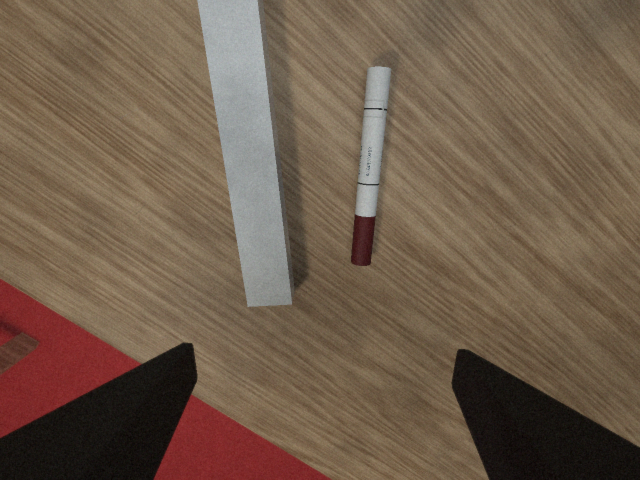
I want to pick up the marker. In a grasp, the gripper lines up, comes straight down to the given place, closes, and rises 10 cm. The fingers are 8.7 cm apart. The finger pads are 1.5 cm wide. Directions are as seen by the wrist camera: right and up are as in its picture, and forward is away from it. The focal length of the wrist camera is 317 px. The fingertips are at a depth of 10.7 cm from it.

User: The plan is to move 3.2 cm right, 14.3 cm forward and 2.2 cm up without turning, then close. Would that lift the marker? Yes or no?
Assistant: No

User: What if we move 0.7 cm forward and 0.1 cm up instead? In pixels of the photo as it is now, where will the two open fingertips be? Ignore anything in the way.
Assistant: (203, 350) and (445, 355)

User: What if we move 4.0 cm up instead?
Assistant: (195, 243) and (454, 248)

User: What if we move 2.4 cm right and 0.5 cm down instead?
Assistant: (265, 376) and (525, 383)

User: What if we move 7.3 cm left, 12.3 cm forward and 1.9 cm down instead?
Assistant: (160, 321) and (280, 324)
